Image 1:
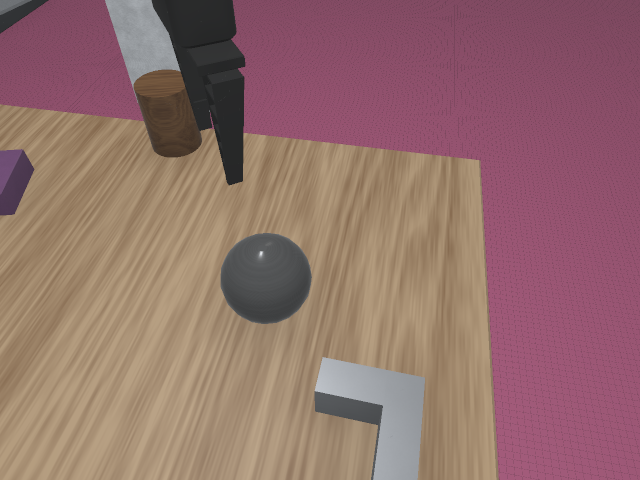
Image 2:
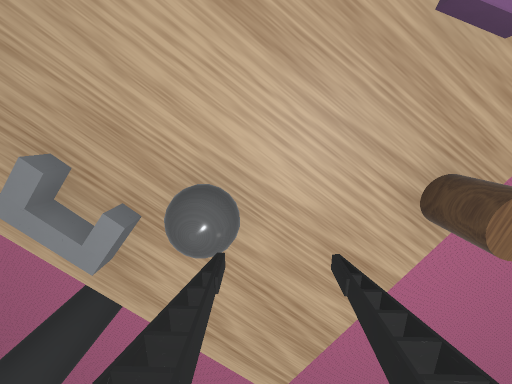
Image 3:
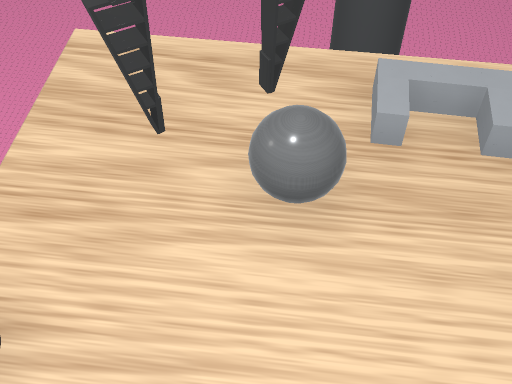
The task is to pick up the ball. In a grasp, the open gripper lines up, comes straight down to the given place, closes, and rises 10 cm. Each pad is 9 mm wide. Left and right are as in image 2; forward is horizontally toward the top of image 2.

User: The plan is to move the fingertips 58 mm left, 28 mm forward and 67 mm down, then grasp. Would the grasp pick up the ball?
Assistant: No
